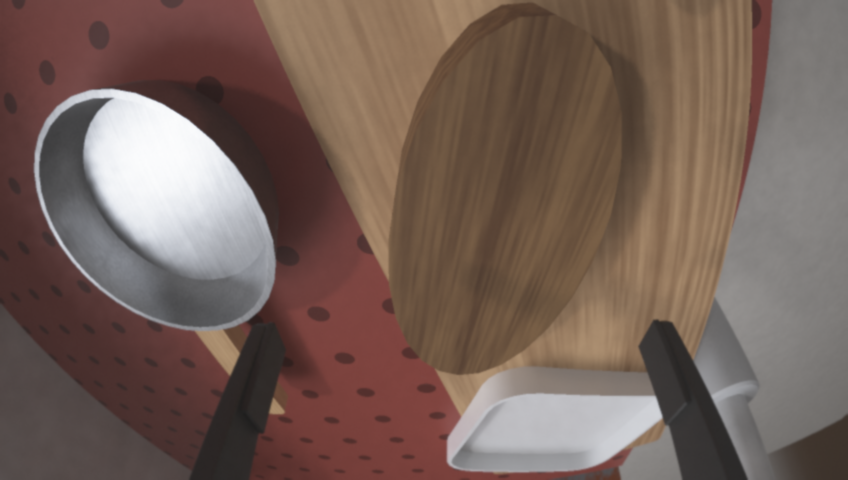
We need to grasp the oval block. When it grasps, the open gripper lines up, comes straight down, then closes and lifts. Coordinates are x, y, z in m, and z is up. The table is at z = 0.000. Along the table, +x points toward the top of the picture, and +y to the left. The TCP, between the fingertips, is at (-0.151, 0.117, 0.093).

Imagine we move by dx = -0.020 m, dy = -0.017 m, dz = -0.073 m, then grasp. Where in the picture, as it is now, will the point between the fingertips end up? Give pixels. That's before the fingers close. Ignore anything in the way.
(494, 232)

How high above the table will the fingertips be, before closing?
0.019 m

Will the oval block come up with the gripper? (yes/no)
yes

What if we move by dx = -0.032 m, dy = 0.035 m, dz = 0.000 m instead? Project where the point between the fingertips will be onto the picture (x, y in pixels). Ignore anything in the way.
(358, 394)

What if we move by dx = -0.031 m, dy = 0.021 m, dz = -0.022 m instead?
(402, 343)
